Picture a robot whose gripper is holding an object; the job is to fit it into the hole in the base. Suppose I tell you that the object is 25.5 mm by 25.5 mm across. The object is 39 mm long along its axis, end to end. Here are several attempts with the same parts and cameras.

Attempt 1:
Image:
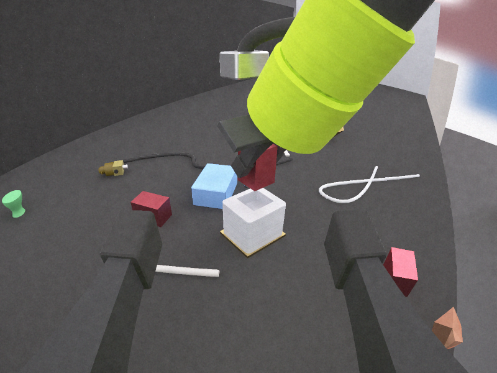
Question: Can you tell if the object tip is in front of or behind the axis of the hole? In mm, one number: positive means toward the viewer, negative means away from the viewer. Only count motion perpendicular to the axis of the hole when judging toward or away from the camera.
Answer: 0
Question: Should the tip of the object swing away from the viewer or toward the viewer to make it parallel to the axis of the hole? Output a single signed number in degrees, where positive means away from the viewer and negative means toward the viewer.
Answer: 0
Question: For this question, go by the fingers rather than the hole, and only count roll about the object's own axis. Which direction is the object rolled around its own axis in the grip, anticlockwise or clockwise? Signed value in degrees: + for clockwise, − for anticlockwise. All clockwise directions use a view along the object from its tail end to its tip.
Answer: 0
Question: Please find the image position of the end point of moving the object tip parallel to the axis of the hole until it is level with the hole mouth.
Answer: (255, 199)

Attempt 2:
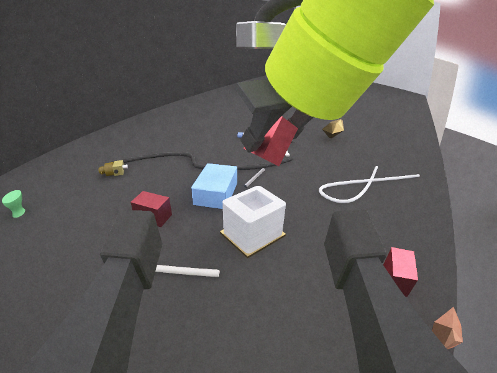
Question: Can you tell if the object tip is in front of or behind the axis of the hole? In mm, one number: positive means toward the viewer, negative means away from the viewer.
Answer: +6
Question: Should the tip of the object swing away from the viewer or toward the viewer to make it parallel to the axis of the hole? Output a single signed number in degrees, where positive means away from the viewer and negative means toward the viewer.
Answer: +26
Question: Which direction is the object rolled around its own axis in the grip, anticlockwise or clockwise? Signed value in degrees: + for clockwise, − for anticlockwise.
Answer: -1
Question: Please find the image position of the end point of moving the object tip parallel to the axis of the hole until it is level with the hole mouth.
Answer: (258, 203)

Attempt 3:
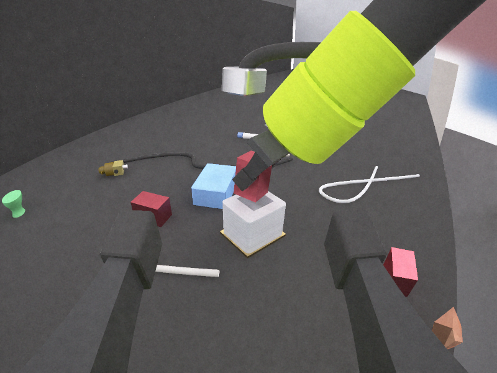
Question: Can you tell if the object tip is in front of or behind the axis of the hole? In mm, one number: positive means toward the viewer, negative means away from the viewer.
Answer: -3
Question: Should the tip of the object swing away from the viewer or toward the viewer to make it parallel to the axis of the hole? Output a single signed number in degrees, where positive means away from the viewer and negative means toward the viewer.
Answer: +3
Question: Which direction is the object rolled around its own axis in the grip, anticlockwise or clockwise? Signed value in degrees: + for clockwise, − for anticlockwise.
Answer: 0
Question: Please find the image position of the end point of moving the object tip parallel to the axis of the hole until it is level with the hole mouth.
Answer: (250, 197)

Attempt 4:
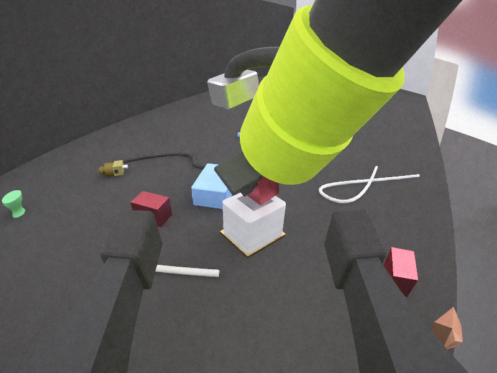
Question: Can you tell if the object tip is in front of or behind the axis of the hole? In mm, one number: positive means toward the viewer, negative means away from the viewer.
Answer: -7
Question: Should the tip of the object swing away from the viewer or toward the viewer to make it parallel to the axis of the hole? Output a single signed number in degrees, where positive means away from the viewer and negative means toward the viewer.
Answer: -9
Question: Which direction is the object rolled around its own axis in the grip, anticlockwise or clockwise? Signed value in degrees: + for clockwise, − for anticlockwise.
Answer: 0
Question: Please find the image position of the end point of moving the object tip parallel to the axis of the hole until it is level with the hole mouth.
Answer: (261, 196)

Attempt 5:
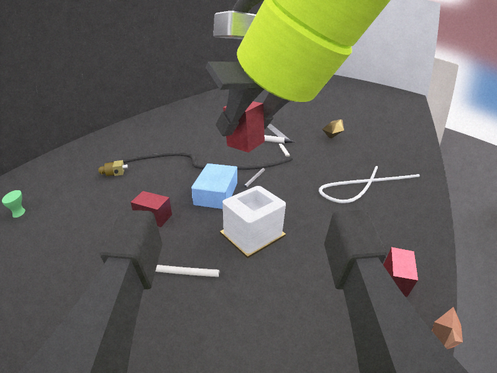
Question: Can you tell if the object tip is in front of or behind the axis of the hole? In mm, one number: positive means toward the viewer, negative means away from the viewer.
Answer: -12
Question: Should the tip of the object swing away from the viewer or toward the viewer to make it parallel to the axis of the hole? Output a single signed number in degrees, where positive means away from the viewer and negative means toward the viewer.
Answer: -3
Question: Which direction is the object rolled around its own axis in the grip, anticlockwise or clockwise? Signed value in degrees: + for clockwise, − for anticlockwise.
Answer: -13
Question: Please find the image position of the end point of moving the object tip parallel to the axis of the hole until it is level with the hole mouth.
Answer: (245, 193)

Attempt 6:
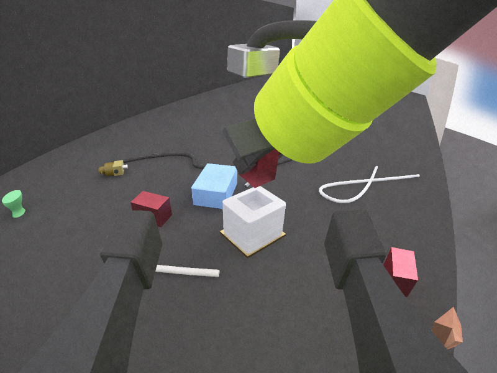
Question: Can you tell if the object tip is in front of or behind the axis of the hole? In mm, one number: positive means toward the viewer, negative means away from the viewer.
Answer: -3
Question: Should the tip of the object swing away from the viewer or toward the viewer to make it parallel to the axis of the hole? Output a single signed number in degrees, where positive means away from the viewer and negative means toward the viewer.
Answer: -7
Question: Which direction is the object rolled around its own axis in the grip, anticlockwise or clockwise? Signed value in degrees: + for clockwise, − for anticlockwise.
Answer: 0
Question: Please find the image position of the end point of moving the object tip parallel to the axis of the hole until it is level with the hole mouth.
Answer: (255, 198)

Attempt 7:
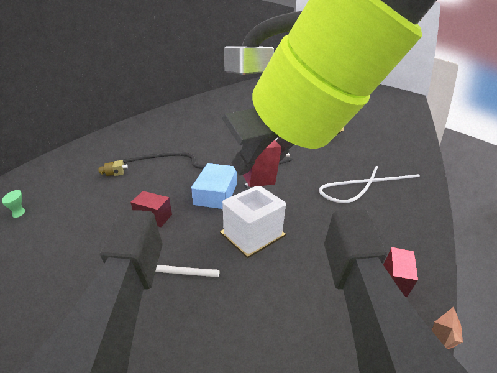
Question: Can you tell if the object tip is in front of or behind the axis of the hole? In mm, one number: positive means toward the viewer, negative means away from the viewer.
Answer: +2
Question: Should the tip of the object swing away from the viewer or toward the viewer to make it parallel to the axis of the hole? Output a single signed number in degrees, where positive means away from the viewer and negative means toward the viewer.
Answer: -1
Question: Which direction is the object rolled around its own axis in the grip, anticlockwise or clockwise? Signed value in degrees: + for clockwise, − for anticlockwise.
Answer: +21
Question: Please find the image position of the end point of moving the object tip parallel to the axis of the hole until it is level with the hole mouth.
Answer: (256, 201)
